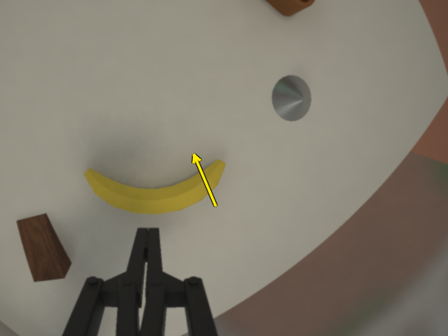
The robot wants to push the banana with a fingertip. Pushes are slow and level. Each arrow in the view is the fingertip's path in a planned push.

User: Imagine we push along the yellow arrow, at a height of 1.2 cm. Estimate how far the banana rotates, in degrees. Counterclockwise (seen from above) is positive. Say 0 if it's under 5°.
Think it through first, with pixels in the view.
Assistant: The push goes from [215, 205] to [194, 155].
In the view, it goes mostly up.
The center of mass is at [155, 194].
The push's line passes right of the center of mass.
Pushing up, right of the center of mass, turns it counterclockwise.
Answer: 34
